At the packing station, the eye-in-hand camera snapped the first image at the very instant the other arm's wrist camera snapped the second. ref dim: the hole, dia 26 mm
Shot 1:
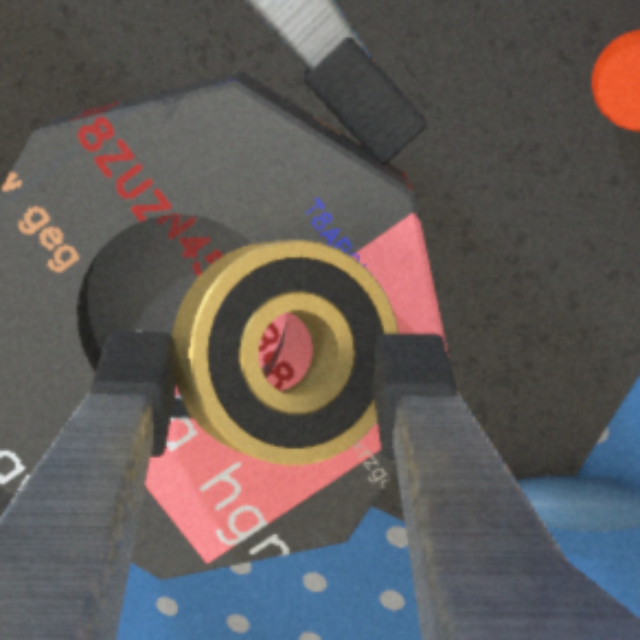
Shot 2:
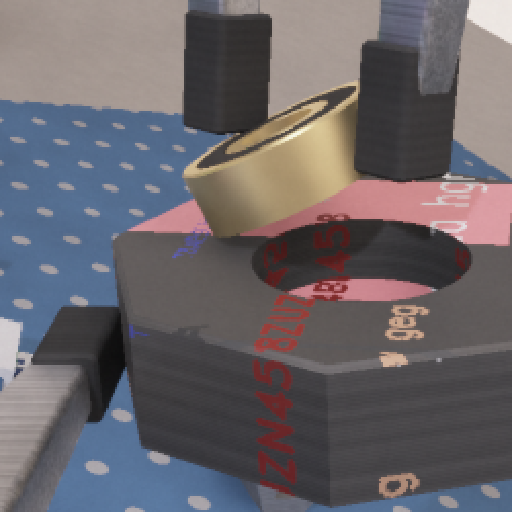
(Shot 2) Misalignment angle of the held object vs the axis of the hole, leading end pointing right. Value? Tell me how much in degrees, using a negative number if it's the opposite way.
24
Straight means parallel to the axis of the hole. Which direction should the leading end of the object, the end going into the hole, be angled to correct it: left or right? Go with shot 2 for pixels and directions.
left
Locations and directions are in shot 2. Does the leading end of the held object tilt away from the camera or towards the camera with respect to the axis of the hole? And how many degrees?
7 deg towards
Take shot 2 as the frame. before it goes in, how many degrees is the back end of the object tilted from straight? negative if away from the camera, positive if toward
-7°
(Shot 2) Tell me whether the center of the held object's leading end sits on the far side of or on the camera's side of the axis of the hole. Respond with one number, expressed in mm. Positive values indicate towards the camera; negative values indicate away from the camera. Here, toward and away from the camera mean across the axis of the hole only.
-10.0
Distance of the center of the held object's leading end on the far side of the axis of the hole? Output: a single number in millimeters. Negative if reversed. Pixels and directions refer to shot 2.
10.0
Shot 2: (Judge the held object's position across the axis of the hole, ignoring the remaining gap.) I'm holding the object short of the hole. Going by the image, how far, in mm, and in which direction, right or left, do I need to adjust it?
6.5 mm, right
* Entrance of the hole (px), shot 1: (181, 318)
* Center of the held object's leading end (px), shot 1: (274, 350)
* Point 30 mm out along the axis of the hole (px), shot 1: (153, 392)
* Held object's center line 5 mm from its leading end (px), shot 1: (289, 352)
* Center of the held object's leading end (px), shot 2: (305, 186)
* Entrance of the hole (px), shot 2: (361, 257)
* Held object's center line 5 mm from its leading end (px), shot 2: (287, 149)
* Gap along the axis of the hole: 5.6 mm
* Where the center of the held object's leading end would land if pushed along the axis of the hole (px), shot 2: (307, 228)
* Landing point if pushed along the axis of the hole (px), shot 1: (275, 338)
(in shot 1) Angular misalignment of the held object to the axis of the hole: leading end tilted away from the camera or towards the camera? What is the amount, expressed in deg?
18 deg away
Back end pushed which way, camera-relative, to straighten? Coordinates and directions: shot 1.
Away from the camera.
